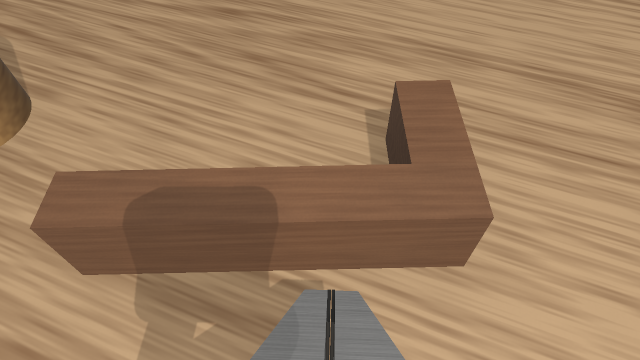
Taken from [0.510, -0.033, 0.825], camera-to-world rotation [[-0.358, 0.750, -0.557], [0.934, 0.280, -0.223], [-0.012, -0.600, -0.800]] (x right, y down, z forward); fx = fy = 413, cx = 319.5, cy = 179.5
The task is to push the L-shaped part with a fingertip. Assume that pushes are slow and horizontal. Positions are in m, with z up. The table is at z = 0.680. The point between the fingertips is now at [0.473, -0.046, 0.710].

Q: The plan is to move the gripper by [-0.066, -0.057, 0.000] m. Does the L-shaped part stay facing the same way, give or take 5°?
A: No.
